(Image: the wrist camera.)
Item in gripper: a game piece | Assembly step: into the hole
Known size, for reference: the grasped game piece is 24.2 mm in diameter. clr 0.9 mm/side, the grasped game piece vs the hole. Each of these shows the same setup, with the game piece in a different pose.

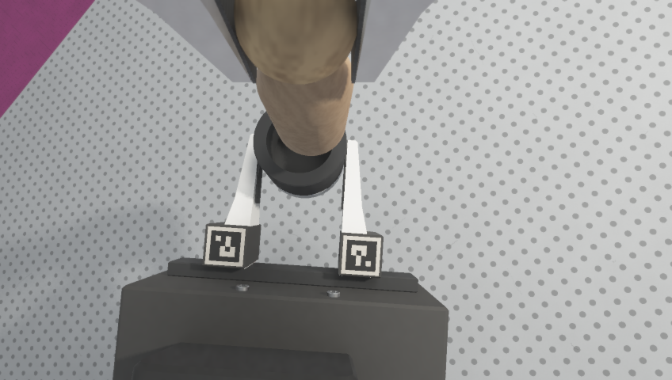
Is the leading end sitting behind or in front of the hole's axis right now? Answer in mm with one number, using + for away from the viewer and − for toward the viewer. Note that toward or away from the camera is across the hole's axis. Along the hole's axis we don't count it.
1
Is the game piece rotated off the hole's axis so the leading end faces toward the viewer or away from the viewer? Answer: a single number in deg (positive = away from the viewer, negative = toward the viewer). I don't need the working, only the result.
4
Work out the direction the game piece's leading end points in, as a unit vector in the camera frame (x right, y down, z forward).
[-0.03, 0.10, 0.99]

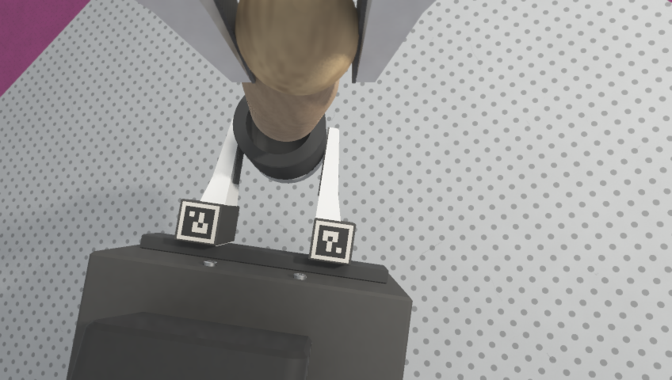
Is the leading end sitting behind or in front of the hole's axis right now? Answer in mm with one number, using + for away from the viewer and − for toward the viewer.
-2
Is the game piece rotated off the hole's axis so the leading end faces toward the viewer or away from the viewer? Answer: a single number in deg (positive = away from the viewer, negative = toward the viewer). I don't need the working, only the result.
14
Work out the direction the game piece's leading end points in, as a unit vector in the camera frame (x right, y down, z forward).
[-0.17, -0.01, 0.98]
